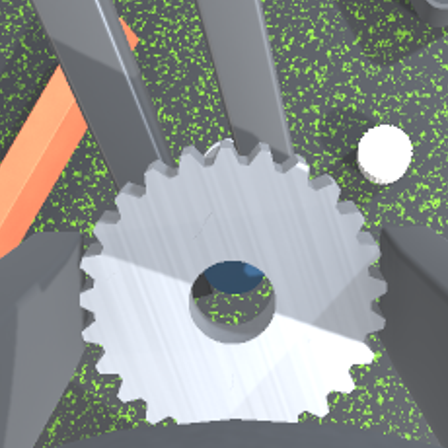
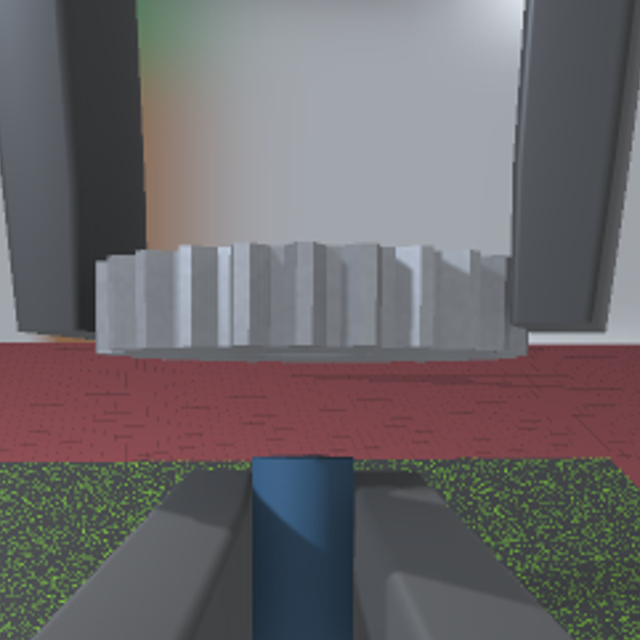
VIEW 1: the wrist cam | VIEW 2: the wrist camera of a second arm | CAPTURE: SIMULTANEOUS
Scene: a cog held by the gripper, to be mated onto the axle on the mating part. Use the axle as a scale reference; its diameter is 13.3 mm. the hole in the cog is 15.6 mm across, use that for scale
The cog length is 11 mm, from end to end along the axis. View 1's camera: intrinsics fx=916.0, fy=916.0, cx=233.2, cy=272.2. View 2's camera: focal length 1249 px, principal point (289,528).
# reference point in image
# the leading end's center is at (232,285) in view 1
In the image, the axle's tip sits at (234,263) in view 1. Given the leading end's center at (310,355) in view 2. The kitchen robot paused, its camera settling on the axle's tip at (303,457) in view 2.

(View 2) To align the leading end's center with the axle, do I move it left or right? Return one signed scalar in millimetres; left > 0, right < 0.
+0.9
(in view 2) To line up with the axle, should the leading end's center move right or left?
Left
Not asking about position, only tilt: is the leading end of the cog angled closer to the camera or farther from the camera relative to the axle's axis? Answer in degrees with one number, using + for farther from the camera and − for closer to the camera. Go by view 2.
0
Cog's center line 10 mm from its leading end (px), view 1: (232,301)
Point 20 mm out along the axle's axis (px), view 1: (235,290)
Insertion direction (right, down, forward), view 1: [-0.01, -0.26, 0.96]
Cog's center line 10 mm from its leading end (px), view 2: (311,277)
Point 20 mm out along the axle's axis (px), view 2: (304,302)
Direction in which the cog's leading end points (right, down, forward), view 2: [-0.01, 1.00, 0.10]
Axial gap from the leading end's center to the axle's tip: 13.3 mm
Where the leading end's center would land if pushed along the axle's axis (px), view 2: (310,457)
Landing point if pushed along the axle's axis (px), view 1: (231,267)
